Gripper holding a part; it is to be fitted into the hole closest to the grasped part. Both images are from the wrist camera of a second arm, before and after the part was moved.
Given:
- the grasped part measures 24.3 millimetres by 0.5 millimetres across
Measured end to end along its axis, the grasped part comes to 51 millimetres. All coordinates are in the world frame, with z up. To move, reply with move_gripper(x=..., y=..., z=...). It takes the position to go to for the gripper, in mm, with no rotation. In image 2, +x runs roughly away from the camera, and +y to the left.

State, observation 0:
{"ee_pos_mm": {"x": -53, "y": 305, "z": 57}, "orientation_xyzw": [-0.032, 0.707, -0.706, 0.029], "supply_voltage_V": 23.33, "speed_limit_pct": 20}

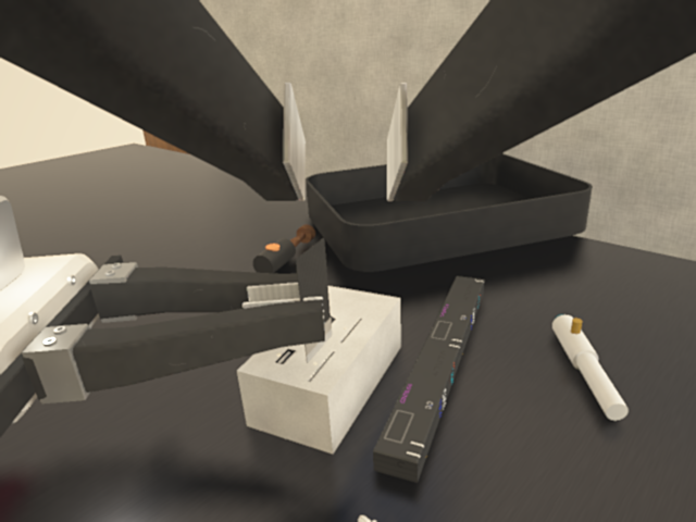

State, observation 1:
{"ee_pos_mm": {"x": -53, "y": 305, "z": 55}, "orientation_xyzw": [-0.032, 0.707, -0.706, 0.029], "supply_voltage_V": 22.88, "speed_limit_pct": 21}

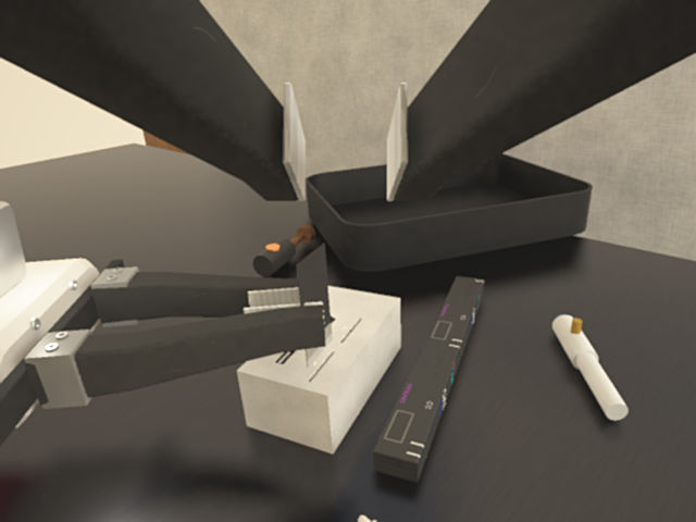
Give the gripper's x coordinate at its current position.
-53 mm

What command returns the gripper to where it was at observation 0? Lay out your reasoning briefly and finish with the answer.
Now at {"x": -53, "y": 305, "z": 55}
Move by {"x": 0, "y": 0, "z": 2}
x: -53 + 0 = -53
y: 305 + 0 = 305
z: 55 + 2 = 57
Answer: move_gripper(x=-53, y=305, z=57)

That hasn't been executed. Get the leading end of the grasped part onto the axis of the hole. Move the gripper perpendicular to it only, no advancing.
move_gripper(x=-53, y=305, z=55)
